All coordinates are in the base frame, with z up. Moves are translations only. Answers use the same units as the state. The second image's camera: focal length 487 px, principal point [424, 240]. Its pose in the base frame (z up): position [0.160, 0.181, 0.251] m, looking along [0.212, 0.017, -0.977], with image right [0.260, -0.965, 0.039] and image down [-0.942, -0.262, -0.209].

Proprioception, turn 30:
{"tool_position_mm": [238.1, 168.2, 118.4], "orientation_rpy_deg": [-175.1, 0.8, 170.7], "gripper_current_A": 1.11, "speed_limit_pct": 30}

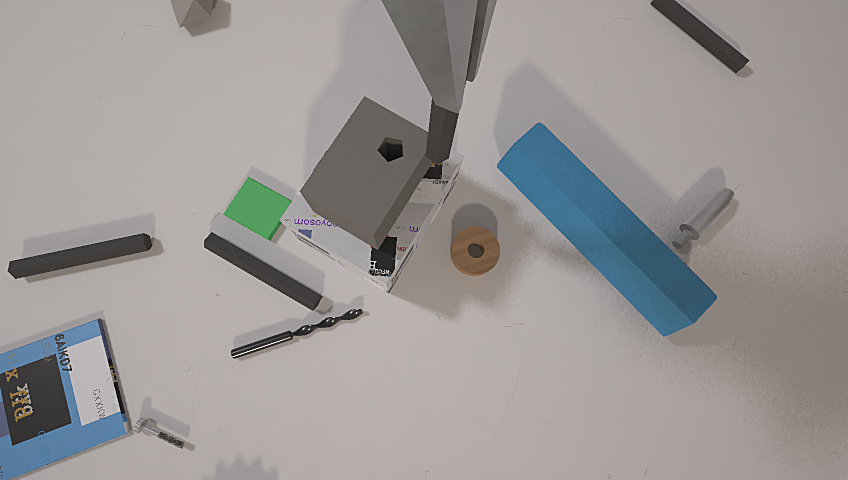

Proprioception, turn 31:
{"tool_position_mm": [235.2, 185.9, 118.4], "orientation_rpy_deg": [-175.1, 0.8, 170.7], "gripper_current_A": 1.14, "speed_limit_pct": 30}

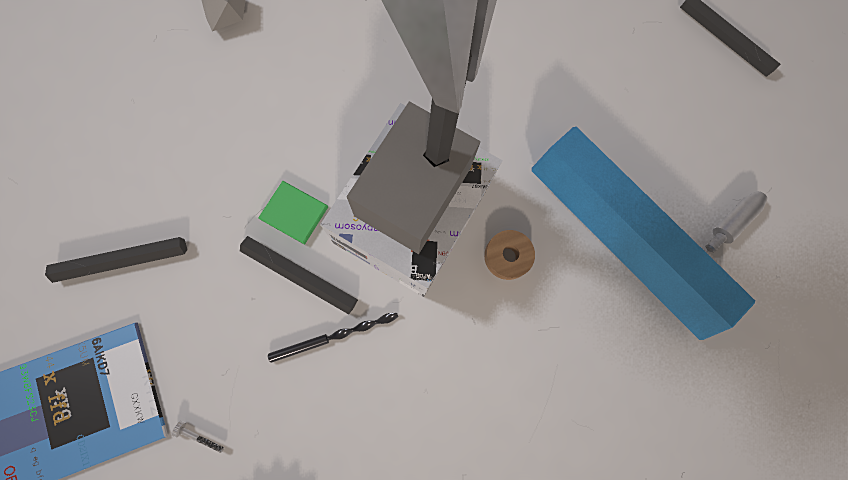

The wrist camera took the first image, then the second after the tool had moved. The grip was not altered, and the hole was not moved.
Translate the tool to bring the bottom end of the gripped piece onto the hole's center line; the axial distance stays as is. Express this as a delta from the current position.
[0.6, 0.3, 0.0]
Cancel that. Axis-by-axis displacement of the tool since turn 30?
[-2.9, 17.7, 0.0]
